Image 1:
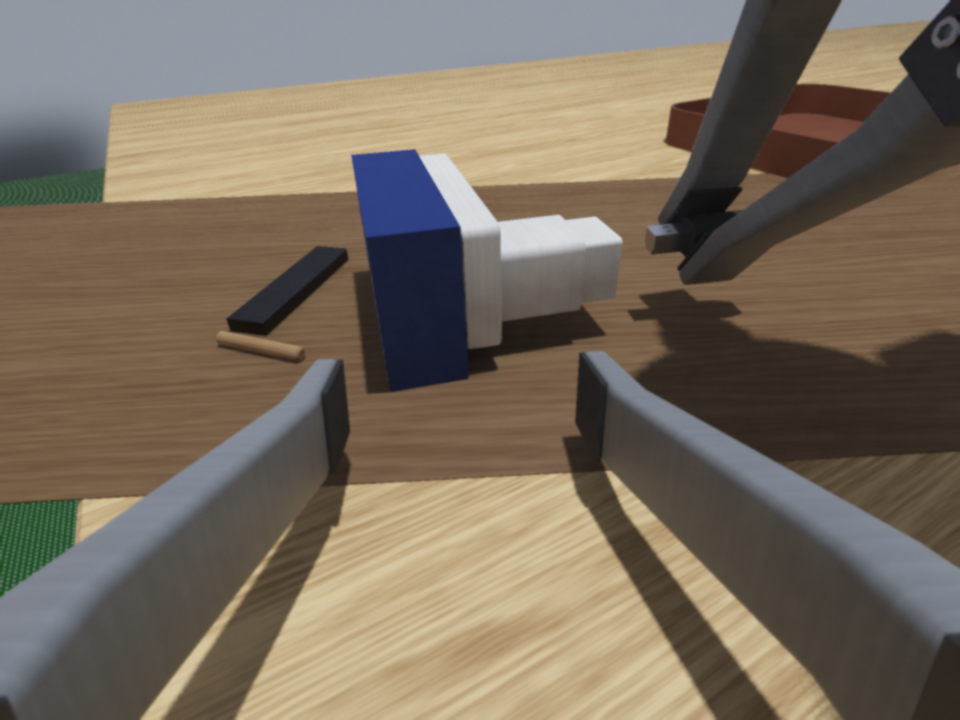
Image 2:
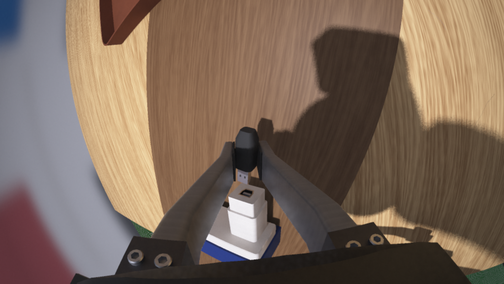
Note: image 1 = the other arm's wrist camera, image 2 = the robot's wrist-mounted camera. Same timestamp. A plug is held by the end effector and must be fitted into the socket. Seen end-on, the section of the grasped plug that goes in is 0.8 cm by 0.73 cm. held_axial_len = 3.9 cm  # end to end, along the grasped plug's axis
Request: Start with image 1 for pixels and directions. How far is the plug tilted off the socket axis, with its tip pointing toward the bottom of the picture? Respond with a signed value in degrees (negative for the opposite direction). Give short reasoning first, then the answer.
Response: Tip at (649, 241)
10 mm back along its center line: (678, 238)
If it were straight, that would be at (676, 237)
The difference has a component of 0.8 px toward the bottom of the picture
At about 3.02 px/mm, that's 0.8 / 3.02 = 0.3 mm
Its back end leans asin(0.3 / 10) = 2° that way, so its tip points toward the top of the picture
Answer: -2
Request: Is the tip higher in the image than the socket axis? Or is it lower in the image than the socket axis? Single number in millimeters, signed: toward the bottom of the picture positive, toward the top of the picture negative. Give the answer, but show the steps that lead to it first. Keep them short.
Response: Tip at (649, 241), socket at (604, 257)
Gap along the axis ≈ 14.9 mm
Pushed straight in, it lands at (607, 246)
Its miss has a component of 9.9 px toward the top of the picture
Scale that way ≈ 3.05 px/mm
Offset = 9.9 / 3.05 = 3.2 mm
Answer: -3.2
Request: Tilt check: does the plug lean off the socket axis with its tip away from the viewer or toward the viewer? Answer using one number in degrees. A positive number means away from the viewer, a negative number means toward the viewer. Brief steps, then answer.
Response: Tip at (649, 241)
10 mm back along its center line: (678, 238)
If it were straight, that would be at (676, 237)
The difference has a component of 2.4 px toward the viewer
At about 1.67 px/mm, that's 2.4 / 1.67 = 1.4 mm
Its back end leans asin(1.4 / 10) = 8° that way, so its tip points away from the viewer
Answer: 8
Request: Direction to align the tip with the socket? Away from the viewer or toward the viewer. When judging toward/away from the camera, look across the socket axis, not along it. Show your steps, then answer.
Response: Image 1: tip at (649, 241), socket at (604, 257)
Image 2: tip at (244, 180), socket at (246, 192)
Let g be the gap along the axis, d the offset away from image 1's camera, and s the offset downward in image 1
s ≈ -3.2 mm
In image 1 it looks 15.0 mm out along the axis: 0.91 g - 0.41 d = 15.0
In image 2 it looks 9.1 mm out along the axis: 0.8 g + 0.5 d + 0.32 s = 9.1
Solving: g = 14.9 mm, d = -3.6 mm
Answer: Away
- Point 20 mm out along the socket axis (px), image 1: (658, 249)
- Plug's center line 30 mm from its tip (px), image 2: (247, 142)
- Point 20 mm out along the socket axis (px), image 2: (245, 170)
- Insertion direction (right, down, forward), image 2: [0.04, 0.93, 0.37]
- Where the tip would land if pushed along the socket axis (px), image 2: (245, 196)
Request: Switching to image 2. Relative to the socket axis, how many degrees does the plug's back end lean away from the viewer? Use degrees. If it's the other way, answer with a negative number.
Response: -6
